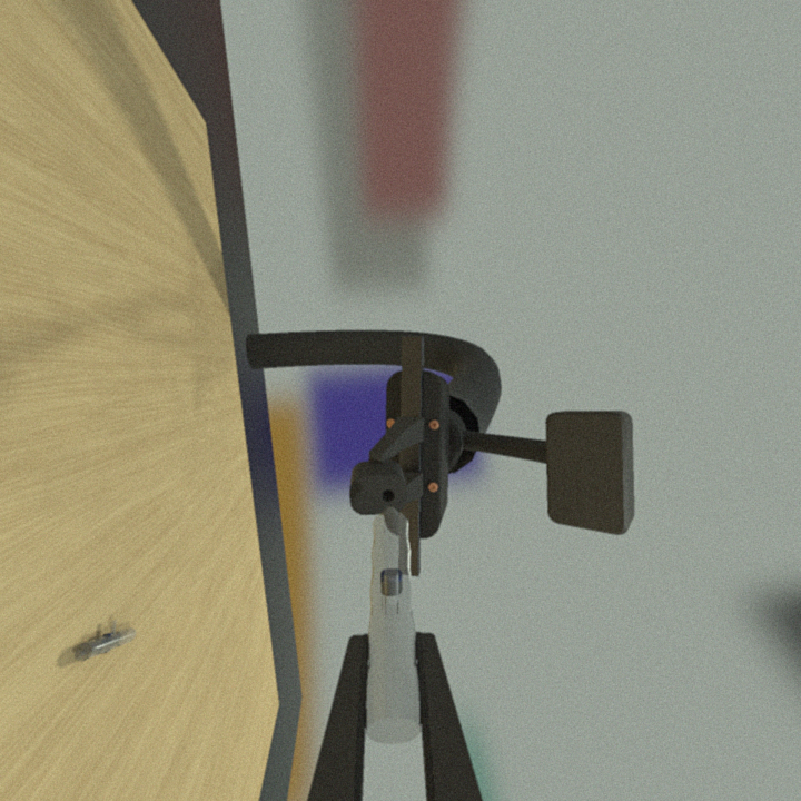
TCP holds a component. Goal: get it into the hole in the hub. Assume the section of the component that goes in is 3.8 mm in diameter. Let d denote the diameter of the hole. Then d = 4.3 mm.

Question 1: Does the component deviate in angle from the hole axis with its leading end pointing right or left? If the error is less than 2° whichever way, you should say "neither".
Right

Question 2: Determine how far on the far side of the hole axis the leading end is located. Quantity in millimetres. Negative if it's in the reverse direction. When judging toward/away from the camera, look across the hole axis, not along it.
0

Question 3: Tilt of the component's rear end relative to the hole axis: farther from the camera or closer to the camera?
Farther

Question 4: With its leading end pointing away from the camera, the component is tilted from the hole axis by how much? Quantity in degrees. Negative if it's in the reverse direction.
-17

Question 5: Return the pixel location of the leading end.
(390, 511)

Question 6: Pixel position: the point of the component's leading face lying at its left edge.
(384, 511)

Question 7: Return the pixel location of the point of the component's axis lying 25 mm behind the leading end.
(391, 583)

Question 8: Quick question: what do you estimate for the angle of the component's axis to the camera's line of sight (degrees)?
44

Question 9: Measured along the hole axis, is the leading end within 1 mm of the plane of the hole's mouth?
No

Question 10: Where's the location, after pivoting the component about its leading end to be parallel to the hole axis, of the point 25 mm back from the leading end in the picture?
(397, 558)

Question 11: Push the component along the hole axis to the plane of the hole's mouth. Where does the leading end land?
(388, 496)
